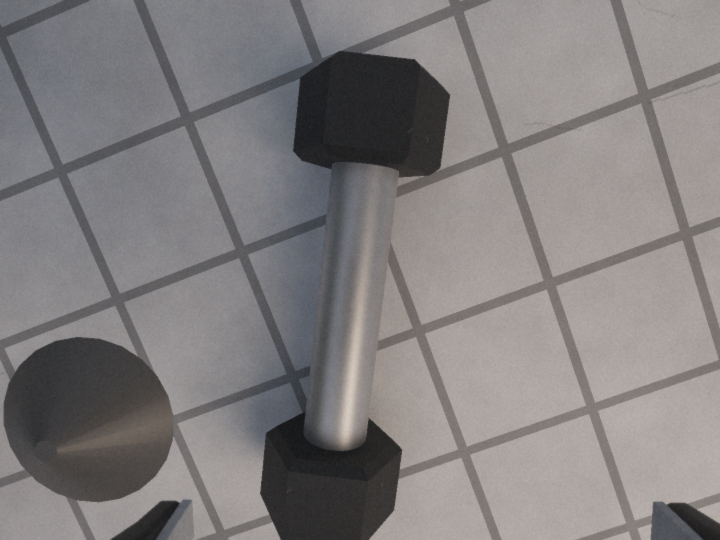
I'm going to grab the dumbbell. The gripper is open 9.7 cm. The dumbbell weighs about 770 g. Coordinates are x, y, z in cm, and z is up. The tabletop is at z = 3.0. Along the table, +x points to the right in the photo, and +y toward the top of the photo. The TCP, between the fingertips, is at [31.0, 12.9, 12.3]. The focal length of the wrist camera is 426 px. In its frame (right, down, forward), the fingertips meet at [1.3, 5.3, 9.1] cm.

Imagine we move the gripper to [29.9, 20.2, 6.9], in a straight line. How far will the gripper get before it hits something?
All the way
